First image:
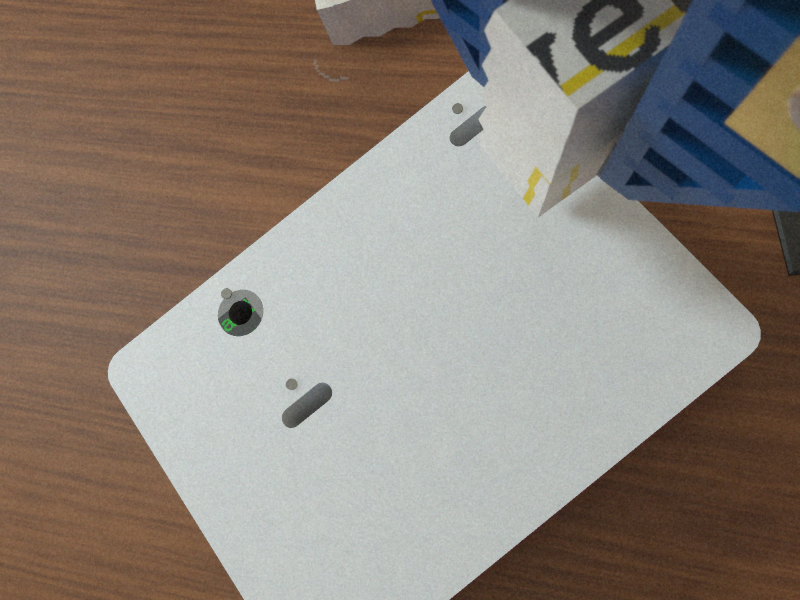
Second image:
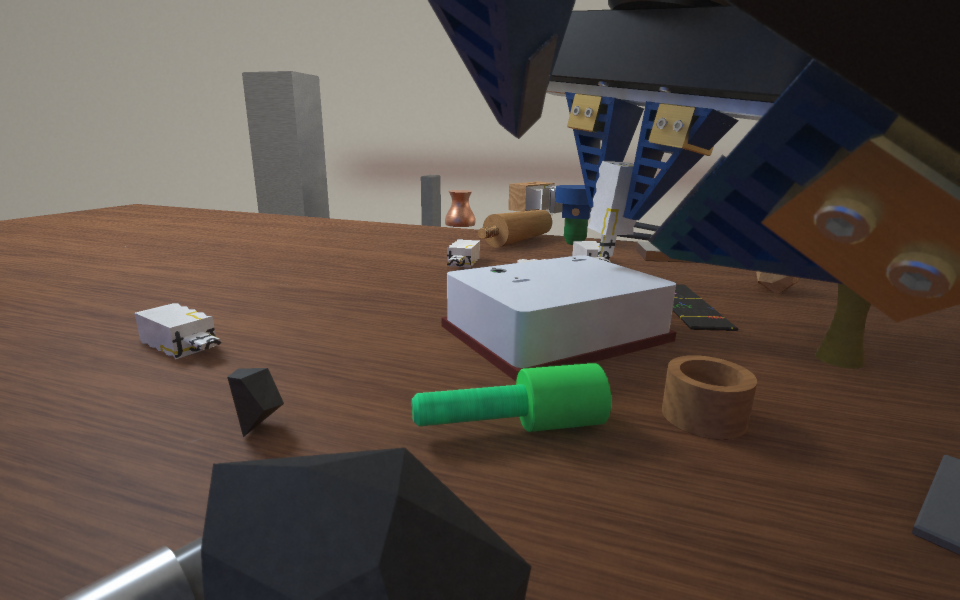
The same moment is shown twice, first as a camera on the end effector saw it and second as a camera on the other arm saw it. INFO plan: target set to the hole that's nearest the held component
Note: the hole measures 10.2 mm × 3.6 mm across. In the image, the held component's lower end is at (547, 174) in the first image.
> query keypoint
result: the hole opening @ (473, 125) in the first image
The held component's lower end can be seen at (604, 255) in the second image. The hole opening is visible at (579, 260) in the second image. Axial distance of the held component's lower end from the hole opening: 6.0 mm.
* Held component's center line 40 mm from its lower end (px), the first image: (590, 51)
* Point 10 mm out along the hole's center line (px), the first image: (468, 97)
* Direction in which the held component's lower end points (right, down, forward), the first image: [0.08, 0.18, 0.98]
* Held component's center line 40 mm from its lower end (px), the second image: (621, 180)
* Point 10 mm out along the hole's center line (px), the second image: (580, 242)
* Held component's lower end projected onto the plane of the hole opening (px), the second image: (603, 266)
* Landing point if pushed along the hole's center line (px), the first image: (546, 188)
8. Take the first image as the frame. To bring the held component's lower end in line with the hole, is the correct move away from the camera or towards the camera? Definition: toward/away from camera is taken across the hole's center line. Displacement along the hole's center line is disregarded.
Away
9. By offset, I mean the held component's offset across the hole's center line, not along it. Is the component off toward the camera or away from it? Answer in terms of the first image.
toward
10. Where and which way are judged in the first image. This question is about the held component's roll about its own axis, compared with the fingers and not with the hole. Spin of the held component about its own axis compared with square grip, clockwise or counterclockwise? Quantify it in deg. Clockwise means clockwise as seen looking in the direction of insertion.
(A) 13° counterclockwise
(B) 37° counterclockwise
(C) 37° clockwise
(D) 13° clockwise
D
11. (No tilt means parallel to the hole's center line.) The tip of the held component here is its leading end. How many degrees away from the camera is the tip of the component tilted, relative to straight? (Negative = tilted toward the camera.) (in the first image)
5°
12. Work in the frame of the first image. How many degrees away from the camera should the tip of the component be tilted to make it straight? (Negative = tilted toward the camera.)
-5°
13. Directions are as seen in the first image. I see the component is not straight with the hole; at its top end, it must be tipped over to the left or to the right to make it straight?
It must be tipped to the left.
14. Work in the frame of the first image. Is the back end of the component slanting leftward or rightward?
It slants rightward.
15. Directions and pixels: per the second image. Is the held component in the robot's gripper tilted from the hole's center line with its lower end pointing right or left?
Left
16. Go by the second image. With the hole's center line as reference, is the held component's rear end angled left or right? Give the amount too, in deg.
Right, 6°
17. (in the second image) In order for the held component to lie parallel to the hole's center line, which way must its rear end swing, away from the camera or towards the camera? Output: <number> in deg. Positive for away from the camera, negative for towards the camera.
4
